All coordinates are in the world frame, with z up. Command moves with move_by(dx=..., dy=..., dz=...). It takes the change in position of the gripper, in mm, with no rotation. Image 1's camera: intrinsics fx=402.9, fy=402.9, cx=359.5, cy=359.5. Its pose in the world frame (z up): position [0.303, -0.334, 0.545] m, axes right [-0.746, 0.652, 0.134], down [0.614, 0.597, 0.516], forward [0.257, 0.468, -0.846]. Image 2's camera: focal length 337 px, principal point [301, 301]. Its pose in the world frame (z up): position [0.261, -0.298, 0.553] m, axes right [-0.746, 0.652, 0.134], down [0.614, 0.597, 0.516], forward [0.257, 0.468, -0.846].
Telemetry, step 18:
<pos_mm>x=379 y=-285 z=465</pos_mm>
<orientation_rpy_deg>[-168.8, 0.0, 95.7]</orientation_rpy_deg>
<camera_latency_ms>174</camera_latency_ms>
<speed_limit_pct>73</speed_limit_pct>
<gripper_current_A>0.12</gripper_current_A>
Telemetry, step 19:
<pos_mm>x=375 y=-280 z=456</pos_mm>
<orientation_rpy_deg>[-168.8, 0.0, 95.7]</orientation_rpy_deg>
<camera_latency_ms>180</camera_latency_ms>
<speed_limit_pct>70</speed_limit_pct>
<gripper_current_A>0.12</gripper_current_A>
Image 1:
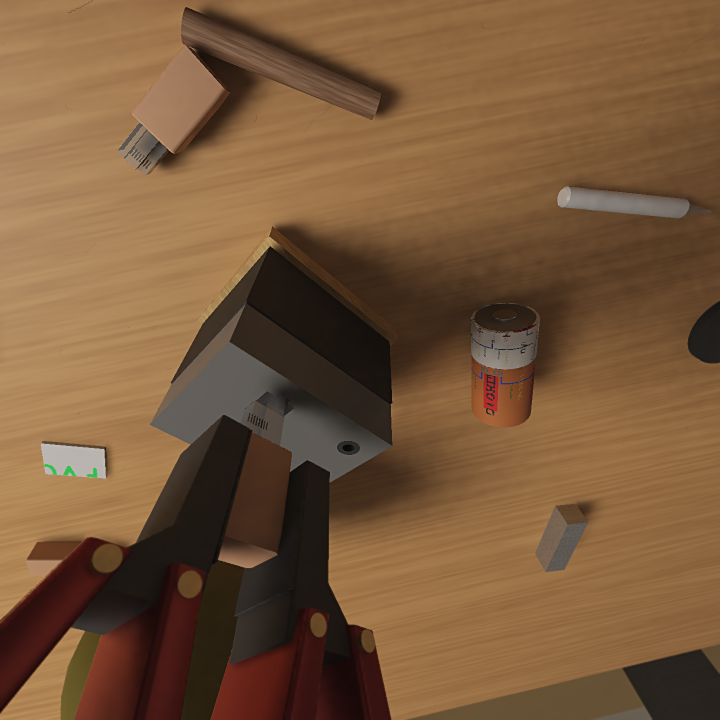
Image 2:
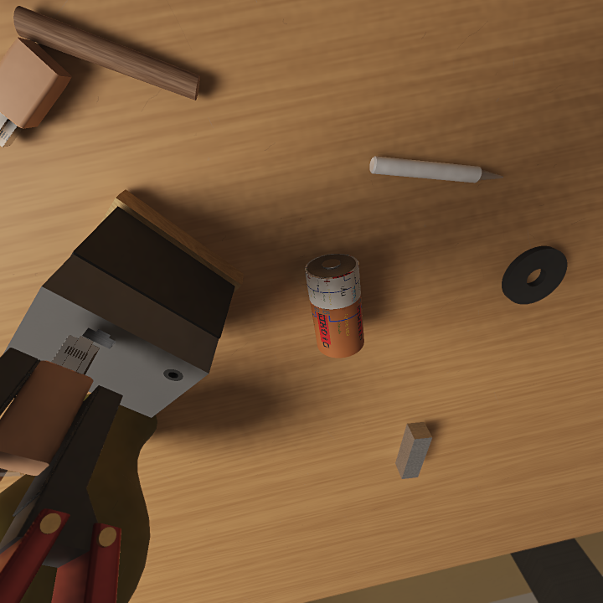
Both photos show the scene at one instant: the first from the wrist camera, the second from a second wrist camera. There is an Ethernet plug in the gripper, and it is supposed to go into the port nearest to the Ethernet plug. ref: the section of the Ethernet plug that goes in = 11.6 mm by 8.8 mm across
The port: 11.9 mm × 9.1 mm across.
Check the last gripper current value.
0.12 A
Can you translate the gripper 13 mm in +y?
move_by(dx=0, dy=13, dz=0)
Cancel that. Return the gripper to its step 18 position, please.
move_by(dx=4, dy=-5, dz=9)
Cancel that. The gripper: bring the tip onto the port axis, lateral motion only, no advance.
move_by(dx=2, dy=4, dz=-1)
